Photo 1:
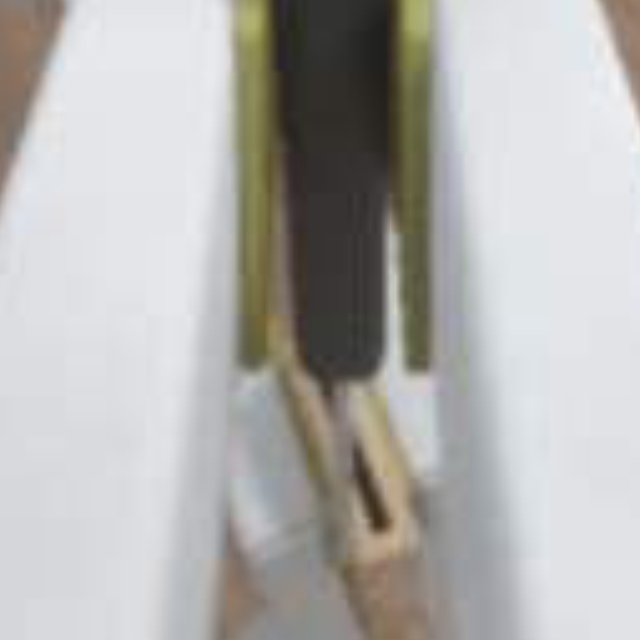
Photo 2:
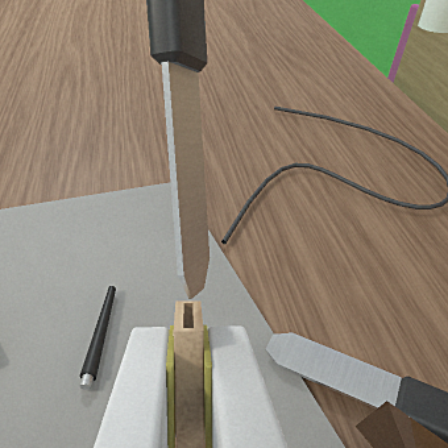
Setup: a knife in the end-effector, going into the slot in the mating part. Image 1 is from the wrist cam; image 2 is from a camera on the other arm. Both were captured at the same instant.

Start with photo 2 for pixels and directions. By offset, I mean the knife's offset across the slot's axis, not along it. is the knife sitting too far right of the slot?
yes
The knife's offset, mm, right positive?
2.4 mm
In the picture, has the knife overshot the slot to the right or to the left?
It has overshot to the right.
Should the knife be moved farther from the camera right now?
No
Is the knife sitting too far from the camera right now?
Yes
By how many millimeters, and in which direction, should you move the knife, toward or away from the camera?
5.9 mm toward the camera
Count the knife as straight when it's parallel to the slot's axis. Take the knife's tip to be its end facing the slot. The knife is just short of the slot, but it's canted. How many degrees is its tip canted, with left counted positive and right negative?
-3°
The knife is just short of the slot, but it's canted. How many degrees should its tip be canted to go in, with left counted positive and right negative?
+3°
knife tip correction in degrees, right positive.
-3
